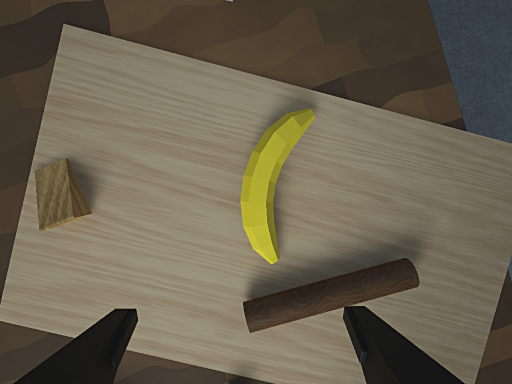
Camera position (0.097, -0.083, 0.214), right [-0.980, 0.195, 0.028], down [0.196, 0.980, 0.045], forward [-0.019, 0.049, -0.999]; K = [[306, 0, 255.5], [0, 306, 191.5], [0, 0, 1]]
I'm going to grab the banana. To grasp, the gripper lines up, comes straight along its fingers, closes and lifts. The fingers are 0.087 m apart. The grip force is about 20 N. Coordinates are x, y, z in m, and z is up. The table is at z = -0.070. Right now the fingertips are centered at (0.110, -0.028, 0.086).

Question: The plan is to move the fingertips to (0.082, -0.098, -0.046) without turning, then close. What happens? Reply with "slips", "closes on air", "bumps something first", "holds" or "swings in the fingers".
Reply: slips

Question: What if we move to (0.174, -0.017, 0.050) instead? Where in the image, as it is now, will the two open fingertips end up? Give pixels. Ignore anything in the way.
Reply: (50, 326) and (213, 324)

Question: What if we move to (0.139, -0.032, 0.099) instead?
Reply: (48, 335) and (280, 332)
